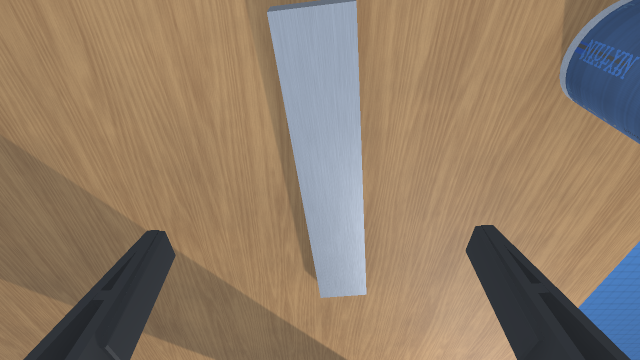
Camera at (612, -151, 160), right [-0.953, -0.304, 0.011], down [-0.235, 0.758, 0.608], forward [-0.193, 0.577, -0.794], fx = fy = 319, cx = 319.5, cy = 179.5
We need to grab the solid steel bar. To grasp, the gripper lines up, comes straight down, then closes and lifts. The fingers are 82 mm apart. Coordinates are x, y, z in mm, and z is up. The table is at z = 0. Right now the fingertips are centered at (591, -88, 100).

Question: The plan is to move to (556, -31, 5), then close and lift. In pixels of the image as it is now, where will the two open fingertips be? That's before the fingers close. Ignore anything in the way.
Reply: (279, 196) and (408, 194)

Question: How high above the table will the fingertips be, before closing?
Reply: 5 mm

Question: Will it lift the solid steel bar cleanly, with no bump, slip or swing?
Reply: Yes

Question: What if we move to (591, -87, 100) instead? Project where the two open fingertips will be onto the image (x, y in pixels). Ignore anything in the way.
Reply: (171, 242) and (468, 237)

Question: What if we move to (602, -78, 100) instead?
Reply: (130, 256) and (417, 251)

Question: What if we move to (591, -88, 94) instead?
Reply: (178, 224) and (459, 220)

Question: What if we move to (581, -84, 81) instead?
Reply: (223, 210) and (467, 207)

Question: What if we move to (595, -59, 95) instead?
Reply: (159, 282) and (403, 278)

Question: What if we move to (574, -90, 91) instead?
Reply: (238, 224) and (507, 220)

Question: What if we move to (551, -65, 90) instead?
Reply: (292, 283) and (517, 279)
